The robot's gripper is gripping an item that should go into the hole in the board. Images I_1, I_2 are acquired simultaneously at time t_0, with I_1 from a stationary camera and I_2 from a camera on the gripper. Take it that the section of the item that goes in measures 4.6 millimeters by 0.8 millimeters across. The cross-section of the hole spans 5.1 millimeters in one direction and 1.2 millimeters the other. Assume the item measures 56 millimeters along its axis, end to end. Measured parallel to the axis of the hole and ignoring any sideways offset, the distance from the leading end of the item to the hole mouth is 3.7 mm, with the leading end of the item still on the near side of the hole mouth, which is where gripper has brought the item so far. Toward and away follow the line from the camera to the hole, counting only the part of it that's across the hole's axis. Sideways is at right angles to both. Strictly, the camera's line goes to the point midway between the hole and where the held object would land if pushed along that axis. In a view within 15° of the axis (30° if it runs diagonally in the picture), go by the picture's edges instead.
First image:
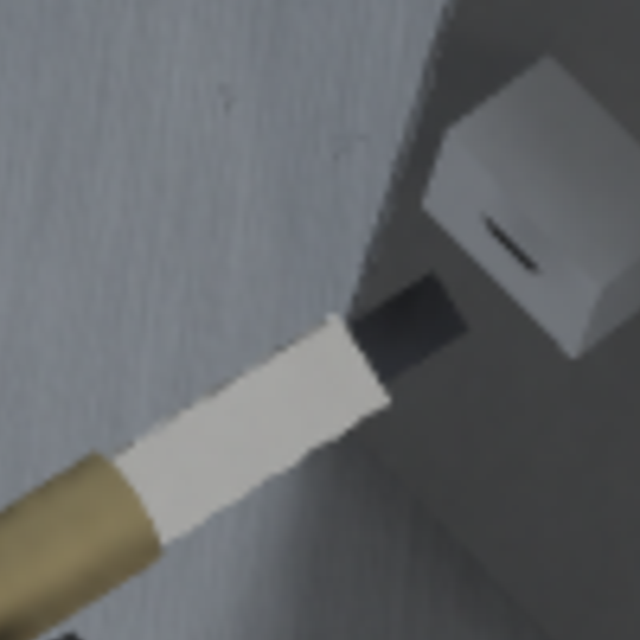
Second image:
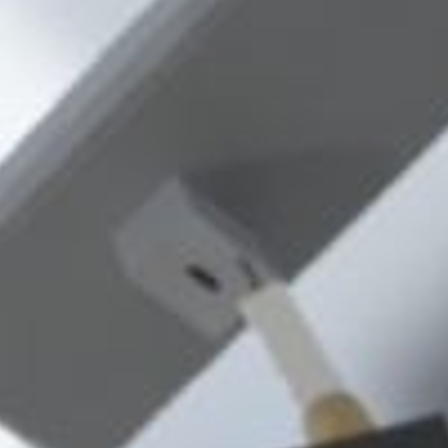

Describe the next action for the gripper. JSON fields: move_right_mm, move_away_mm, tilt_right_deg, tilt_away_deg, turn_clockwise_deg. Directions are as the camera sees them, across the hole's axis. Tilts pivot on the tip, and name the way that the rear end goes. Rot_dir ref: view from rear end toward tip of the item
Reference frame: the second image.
{"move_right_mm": -4.8, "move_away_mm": 1.1, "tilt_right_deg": -2, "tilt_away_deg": -4, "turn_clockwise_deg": -22}
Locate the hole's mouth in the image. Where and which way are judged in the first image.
[510, 246]
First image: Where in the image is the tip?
[449, 300]
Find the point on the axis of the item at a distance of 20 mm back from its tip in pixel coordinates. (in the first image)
[212, 451]
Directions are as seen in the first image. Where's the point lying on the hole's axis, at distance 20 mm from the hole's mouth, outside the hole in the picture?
[287, 415]
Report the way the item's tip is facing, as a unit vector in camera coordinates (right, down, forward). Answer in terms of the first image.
[0.84, -0.47, 0.28]
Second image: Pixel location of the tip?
[246, 268]
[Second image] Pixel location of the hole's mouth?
[204, 277]
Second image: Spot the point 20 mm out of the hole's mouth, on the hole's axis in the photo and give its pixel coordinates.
[250, 377]
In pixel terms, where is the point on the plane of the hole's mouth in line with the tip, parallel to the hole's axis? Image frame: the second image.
[238, 252]
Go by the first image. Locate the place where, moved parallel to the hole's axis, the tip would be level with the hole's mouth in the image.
[490, 270]
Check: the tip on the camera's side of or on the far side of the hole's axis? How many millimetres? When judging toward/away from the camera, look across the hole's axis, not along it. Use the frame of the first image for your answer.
4.9 mm to the far side
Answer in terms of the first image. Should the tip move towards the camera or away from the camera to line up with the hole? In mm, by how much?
4.9 mm towards
